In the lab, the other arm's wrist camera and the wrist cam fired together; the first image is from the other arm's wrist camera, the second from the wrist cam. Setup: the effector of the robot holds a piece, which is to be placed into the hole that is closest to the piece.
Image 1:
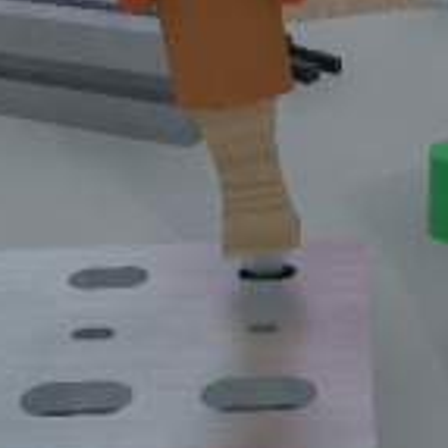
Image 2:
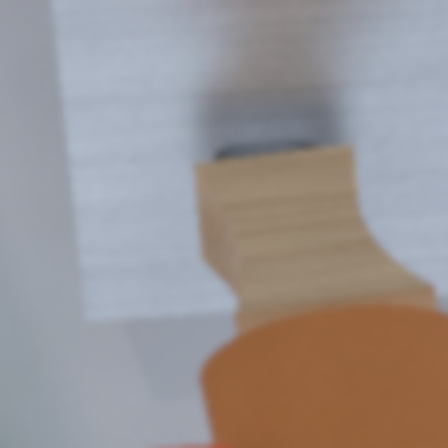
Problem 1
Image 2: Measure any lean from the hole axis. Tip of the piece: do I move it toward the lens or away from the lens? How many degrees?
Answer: Toward the lens, 4°

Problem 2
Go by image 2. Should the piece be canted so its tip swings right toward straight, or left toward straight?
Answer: Right

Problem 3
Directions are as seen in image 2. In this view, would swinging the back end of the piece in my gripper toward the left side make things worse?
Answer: No

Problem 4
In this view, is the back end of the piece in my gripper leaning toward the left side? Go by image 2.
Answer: No
